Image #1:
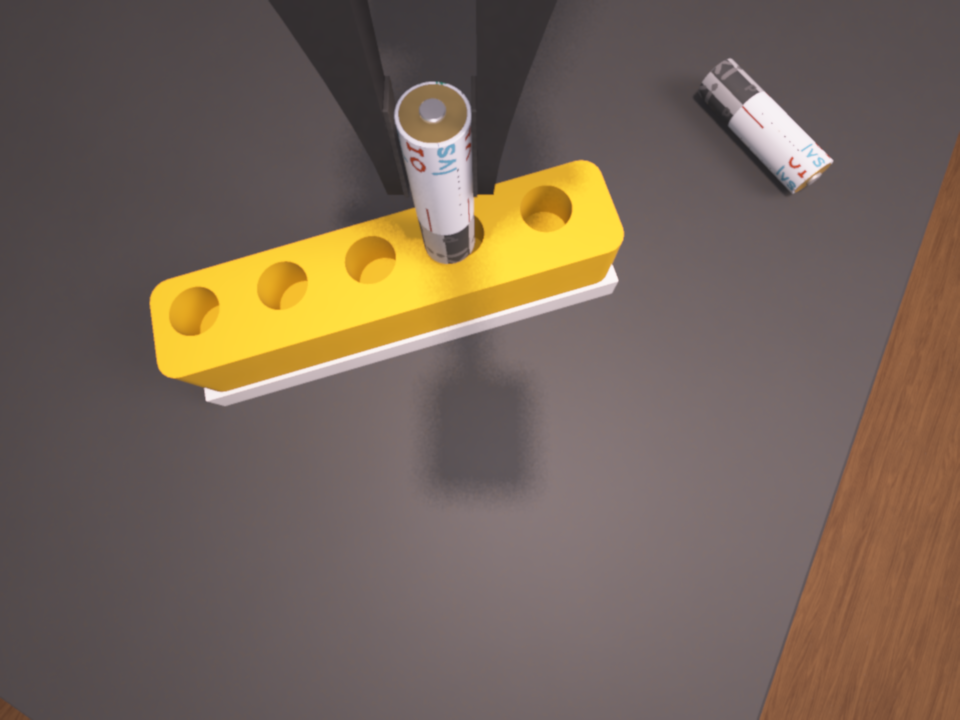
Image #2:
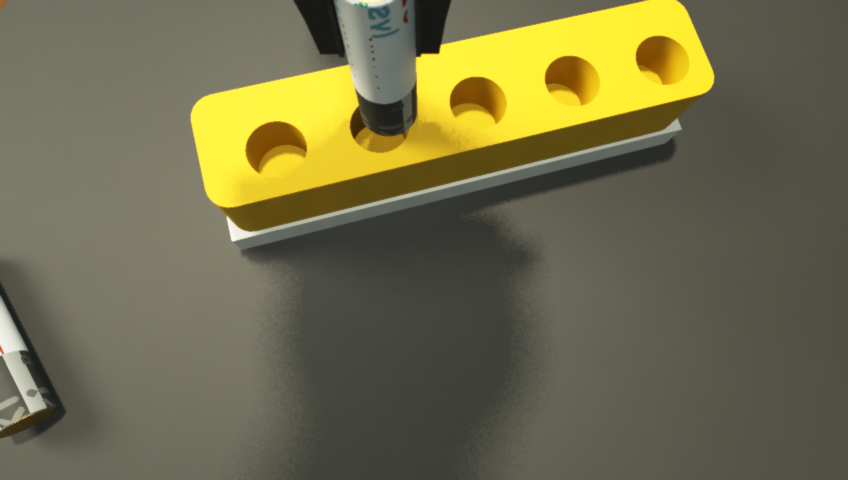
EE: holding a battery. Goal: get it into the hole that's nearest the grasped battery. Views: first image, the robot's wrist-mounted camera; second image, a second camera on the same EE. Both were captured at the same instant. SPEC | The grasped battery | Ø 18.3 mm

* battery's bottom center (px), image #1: (449, 241)
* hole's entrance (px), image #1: (458, 234)
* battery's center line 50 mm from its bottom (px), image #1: (437, 153)
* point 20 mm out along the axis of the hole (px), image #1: (451, 205)
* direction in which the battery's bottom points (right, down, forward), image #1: [0.00, 0.24, 0.97]
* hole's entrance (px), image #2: (379, 125)
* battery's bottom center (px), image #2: (389, 110)
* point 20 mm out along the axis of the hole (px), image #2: (378, 95)
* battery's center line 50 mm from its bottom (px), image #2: (376, 13)
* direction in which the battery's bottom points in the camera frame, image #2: [0.00, 0.24, 0.97]
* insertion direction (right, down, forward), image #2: [-0.07, 0.24, 0.97]
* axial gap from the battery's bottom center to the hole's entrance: 2 mm
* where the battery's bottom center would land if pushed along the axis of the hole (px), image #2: (389, 114)
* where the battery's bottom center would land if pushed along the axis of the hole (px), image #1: (449, 244)
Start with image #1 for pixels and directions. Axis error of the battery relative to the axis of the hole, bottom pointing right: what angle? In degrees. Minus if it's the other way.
-4
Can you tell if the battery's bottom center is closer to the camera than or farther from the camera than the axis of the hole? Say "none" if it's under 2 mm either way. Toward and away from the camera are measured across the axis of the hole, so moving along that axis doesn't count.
closer
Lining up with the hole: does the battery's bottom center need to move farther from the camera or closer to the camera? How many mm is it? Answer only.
farther, 3 mm
